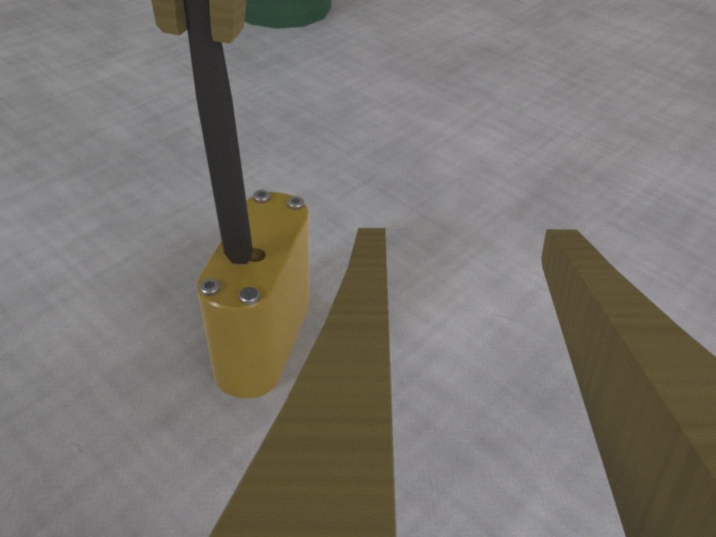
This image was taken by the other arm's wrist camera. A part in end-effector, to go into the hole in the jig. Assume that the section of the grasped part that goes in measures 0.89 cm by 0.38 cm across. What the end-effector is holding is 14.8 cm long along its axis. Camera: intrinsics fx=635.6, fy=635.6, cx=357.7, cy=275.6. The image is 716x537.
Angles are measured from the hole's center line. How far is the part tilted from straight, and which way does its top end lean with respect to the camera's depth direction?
3 degrees, top end away from the camera
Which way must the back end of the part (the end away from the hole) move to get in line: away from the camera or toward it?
Toward it
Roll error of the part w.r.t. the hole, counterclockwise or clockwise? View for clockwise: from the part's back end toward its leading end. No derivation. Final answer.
counterclockwise
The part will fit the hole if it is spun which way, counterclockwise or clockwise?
clockwise
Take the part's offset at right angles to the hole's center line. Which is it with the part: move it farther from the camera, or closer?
Move it farther from the camera, 3 mm.
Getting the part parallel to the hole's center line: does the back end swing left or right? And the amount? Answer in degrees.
right, 2°
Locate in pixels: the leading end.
(239, 261)
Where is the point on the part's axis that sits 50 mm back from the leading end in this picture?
(216, 112)
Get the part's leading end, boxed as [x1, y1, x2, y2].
[231, 258, 248, 264]
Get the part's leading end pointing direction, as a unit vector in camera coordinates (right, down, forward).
[-0.01, 0.73, 0.68]
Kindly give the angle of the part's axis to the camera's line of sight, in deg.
49°
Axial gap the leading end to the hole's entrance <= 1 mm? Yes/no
yes
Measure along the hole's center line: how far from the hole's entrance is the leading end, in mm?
0 mm
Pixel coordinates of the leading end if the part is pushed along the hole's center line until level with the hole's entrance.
(240, 262)
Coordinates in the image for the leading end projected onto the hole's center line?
(247, 252)
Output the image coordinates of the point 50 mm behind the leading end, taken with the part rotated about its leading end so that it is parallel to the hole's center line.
(223, 116)
